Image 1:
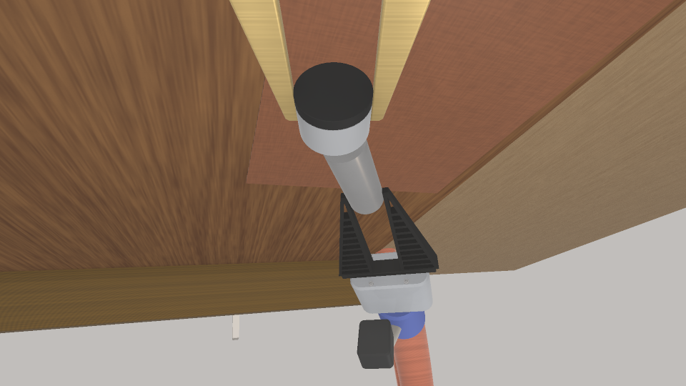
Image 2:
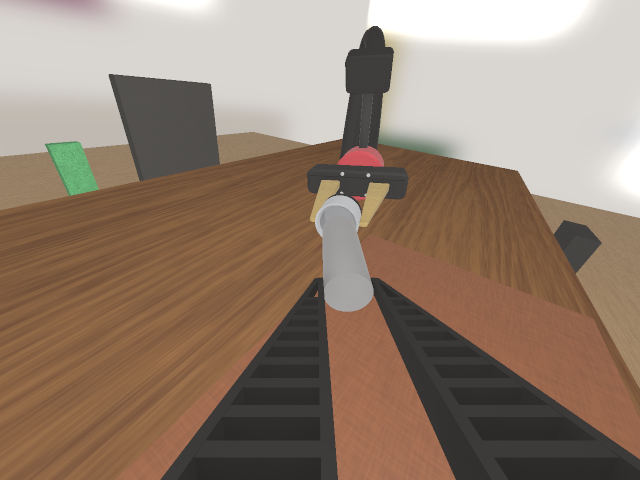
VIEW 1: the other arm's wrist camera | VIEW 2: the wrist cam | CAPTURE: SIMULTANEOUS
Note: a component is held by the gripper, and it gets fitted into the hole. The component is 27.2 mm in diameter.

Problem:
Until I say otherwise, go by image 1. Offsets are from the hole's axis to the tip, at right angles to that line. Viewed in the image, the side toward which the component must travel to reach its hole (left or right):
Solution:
Left

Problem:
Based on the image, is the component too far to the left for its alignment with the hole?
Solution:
No

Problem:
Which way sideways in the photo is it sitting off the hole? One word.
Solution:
right

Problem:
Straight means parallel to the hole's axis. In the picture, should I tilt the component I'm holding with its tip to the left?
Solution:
No

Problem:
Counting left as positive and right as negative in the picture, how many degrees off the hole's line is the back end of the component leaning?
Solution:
-13.9°

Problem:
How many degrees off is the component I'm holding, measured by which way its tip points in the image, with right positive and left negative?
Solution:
-13.9°
